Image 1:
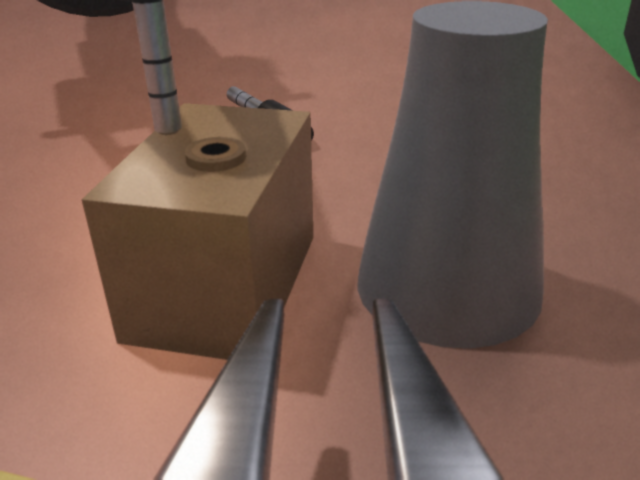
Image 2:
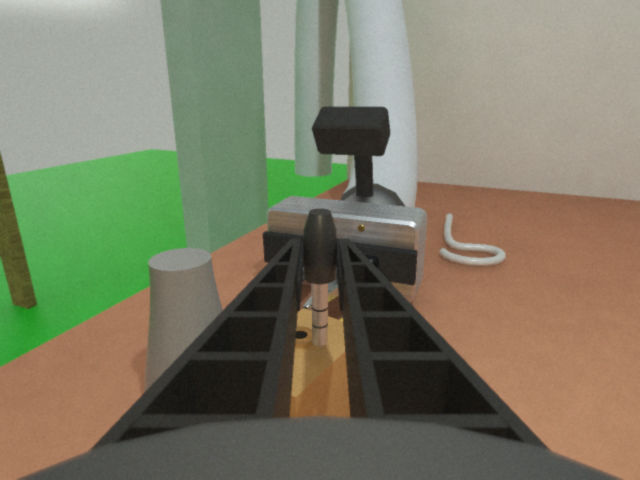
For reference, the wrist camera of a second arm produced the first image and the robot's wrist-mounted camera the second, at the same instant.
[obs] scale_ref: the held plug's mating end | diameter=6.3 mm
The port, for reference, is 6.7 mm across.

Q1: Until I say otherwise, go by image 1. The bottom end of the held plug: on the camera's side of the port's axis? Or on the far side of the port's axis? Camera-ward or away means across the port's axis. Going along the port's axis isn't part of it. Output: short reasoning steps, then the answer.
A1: Image 1: tip at (168, 131), port at (215, 149)
Image 2: tip at (319, 343), port at (299, 334)
Let g be the gap along the axis, d the offset away from image 1's camera, and s the offset to the right in image 1
s ≈ -9.8 mm
In image 1 it looks 4.9 mm out along the axis: 0.91 g + 0.42 d + 0.02 s = 4.9
In image 2 it looks -3.6 mm out along the axis: 0.85 g - 0.51 d + 0.11 s = -3.6
Solving: g = 1.9 mm, d = 8.1 mm
So: Far side

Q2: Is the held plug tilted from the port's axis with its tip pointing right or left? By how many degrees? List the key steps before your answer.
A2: Tip at (168, 131)
20 mm back along its center line: (154, 44)
If it were straight, that would be at (155, 45)
The difference has a component of 0.8 px left
At about 4.74 px/mm, that's 0.8 / 4.74 = 0.2 mm
Its top leans asin(0.2 / 20) = 1° that way, so its tip points right
So: 1° right

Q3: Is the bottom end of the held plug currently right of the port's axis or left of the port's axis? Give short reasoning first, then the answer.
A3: Tip at (168, 131), port at (215, 149)
Gap along the axis ≈ 1.9 mm
Pushed straight in, it lands at (170, 139)
Its miss has a component of 43.4 px left
Scale that way ≈ 4.42 px/mm
Offset = 43.4 / 4.42 = 9.8 mm
So: Left
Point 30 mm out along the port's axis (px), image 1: (199, 12)
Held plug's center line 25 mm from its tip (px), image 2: (319, 288)
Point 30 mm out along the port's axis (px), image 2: (298, 270)
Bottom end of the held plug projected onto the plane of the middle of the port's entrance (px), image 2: (319, 347)

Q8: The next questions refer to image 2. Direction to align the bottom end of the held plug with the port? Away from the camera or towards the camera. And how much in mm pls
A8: 9.7 mm away

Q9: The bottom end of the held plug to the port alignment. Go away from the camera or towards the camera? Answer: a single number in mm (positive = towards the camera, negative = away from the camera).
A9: -9.7
